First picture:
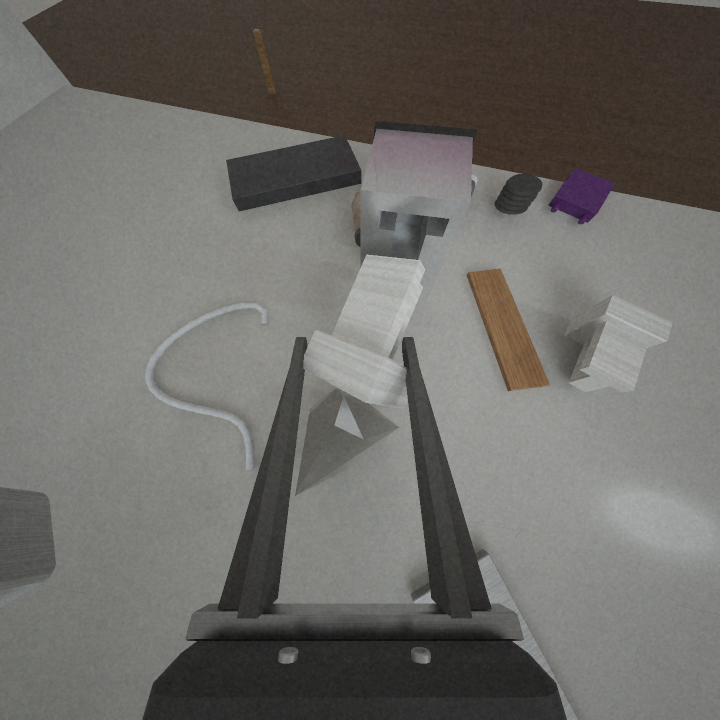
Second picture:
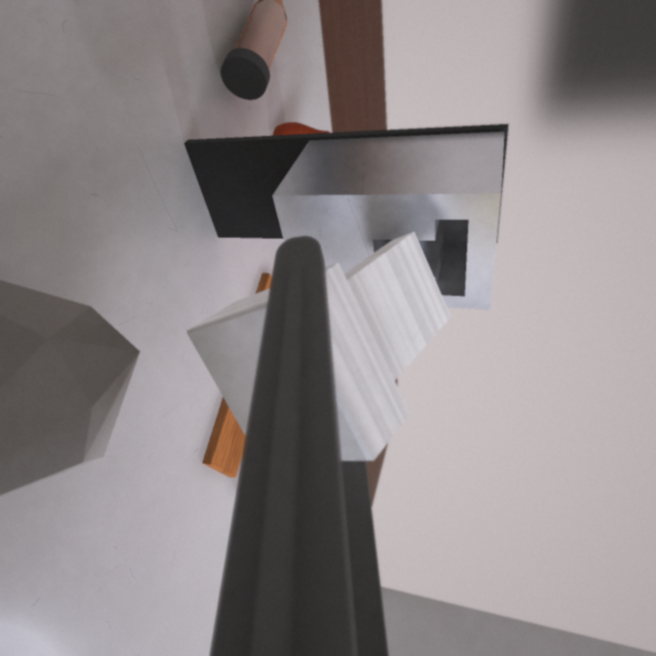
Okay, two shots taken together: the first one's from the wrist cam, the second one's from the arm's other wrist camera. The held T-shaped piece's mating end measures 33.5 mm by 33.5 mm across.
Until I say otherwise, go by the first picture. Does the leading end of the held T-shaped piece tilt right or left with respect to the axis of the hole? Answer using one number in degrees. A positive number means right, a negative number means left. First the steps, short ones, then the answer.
Leading end at (402, 272)
50 mm back along its center line: (369, 351)
If it were straight, that would be at (391, 351)
The difference has a component of 22.7 px left
At about 1.84 px/mm, that's 22.7 / 1.84 = 12.3 mm
Its back end leans asin(12.3 / 50) = 14° that way, so its leading end points right
Final answer: 14

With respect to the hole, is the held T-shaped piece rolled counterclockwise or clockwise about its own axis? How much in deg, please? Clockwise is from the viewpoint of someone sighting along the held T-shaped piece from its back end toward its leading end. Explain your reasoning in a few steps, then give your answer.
Across its leading end, its midline runs from (379, 269) to (429, 276)
Matched to the hole, that would run from (376, 263) to (430, 282)
So it's rolled about 28° counterclockwise
Final answer: 28 deg counterclockwise

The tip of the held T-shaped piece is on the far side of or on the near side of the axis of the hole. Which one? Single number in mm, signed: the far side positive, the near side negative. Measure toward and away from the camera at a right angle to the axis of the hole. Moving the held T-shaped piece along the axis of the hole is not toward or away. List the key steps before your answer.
The first picture: leading end at (402, 272), hole at (408, 241)
The second picture: leading end at (394, 286), hole at (419, 259)
Let g be the gap along the axis, d the offset away from the first picture's camera, and s the offset to the right in the first picture
s ≈ -0.4 mm
In the first picture it looks 17.2 mm out along the axis: 0.7 g + 0.71 d = 17.2
In the second picture it looks -6.5 mm across the axis (right is positive): -0.96 d + 0.27 s = -6.5
Solving: g = 17.8 mm, d = 6.7 mm
Final answer: 6.7

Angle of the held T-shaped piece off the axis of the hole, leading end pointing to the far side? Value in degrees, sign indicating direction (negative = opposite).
-17
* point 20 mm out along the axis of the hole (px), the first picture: (404, 268)
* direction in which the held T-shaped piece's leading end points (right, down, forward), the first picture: [0.39, -0.92, 0.04]
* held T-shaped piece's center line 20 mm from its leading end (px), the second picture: (368, 309)
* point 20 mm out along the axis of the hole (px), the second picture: (411, 291)
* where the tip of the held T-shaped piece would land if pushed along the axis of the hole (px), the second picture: (402, 258)
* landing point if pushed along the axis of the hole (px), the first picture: (406, 249)
